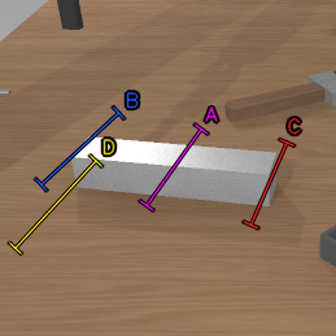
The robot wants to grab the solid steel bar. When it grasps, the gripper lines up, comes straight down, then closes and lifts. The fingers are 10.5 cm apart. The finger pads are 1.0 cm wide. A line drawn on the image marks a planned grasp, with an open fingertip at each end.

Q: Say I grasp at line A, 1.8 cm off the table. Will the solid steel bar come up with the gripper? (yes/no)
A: yes
